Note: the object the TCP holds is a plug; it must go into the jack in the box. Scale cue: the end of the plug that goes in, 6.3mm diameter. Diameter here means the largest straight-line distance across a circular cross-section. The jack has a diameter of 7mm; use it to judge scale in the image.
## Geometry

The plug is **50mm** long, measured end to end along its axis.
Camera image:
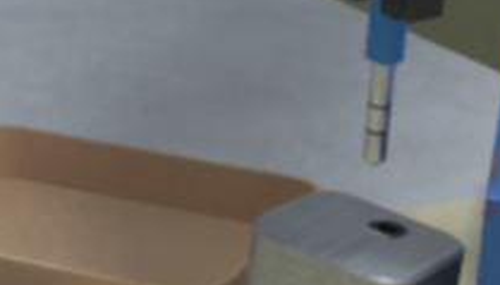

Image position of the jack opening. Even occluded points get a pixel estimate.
(387, 228)

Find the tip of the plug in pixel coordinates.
(374, 161)

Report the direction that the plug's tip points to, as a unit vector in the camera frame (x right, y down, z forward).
[-0.09, 0.90, 0.43]

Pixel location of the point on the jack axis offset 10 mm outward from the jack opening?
(393, 195)

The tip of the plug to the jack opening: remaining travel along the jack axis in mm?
18.6 mm

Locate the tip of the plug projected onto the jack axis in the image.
(398, 165)

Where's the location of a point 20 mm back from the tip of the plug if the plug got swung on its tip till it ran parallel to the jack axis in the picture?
(385, 91)

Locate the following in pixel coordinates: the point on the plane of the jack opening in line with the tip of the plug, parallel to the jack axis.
(364, 223)

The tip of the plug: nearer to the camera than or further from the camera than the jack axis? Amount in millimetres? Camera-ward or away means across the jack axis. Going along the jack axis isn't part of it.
0.7 mm further

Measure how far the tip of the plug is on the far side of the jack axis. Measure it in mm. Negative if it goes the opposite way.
0.7

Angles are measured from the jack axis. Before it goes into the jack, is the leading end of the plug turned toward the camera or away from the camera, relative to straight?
away

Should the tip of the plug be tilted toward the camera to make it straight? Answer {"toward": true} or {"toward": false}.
{"toward": true}
